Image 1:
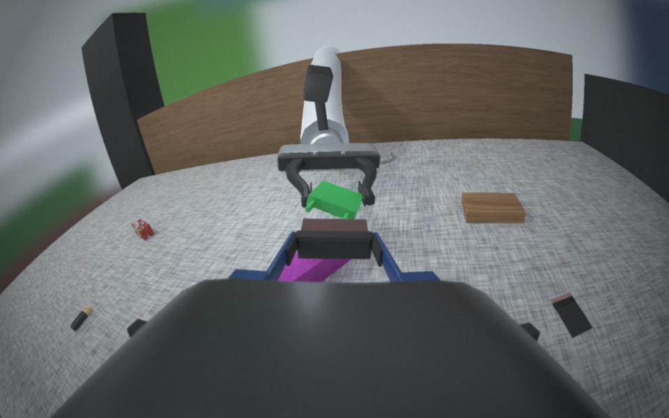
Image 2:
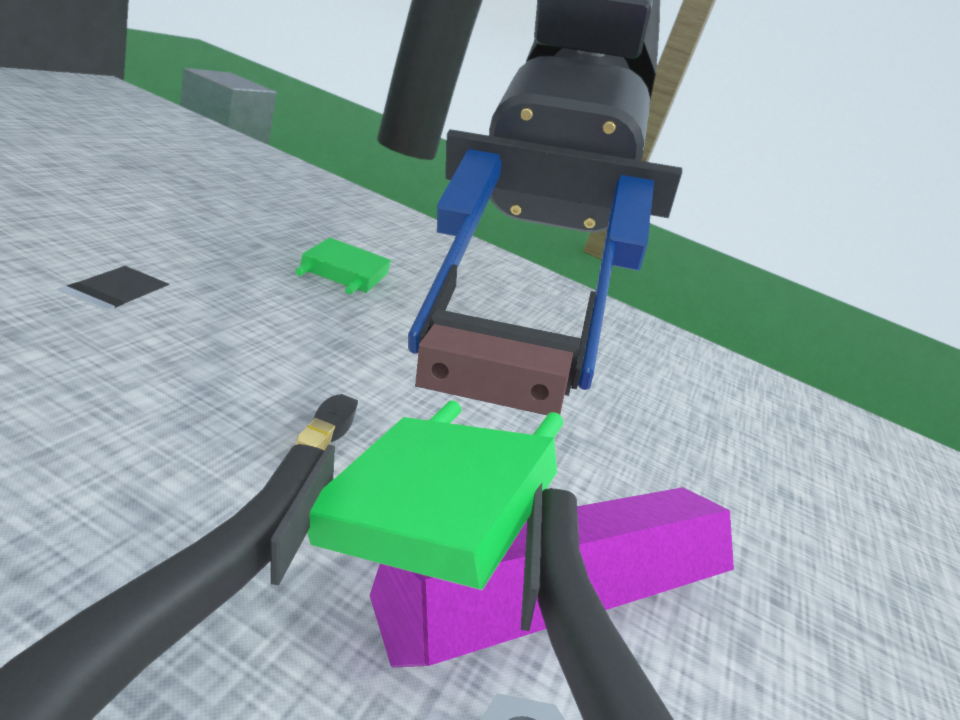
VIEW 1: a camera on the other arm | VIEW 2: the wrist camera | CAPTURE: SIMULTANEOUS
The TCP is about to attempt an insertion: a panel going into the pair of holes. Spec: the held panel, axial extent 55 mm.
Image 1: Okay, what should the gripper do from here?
Swing the panel's tail end 14.0 deg to the left and 3.7 deg toward the viewer, pivoting on its leading end. Turn it 14.7 deg clockwise, as seen from its tail end. Move the panel 6.7 mm to the right and 0.5 mm toward the viewer. Then push it straight in.

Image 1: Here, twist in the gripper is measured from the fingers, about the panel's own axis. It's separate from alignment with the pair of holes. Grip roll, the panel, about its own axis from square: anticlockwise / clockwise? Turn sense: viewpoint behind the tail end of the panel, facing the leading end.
anticlockwise
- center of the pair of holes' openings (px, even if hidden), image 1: (334, 227)
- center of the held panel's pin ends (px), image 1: (325, 216)
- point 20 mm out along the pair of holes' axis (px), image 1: (334, 213)
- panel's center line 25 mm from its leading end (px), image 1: (333, 204)
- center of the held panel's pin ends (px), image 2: (503, 412)
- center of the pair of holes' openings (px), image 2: (489, 381)
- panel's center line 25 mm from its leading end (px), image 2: (458, 464)
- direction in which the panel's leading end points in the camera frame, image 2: [0.44, -0.41, 0.80]
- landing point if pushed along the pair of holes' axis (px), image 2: (512, 387)
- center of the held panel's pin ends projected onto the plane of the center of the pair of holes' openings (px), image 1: (324, 227)

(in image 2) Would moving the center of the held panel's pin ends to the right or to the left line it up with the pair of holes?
left

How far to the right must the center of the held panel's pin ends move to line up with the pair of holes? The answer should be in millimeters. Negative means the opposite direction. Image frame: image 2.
-6.7

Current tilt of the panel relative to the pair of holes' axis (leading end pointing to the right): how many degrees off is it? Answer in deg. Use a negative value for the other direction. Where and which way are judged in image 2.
12.8

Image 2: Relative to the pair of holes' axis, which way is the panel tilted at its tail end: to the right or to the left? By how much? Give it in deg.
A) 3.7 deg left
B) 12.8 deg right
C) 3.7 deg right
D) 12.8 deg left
D
